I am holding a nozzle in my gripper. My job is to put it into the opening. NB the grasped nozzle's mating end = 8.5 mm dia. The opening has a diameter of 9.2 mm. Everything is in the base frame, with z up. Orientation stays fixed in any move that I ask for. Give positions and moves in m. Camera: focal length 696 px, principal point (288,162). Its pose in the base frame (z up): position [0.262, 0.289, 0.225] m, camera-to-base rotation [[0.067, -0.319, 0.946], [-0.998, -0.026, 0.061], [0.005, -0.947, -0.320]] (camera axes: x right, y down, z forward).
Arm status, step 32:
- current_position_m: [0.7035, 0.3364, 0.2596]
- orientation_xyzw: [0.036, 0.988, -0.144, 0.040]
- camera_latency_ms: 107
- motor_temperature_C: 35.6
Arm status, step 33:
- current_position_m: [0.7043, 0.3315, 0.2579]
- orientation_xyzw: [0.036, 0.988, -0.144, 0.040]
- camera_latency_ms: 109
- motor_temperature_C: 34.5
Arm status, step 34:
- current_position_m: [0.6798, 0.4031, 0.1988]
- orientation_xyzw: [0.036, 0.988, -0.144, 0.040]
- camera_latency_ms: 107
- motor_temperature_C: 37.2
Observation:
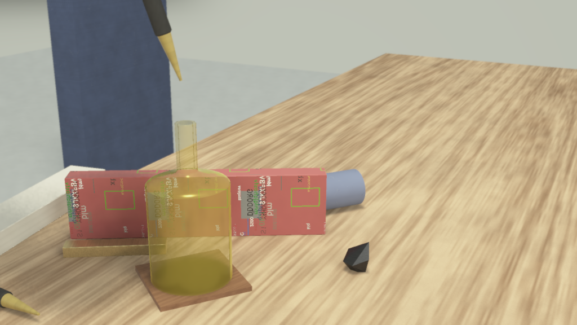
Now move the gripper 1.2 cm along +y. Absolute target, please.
[0.6798, 0.4151, 0.1988]
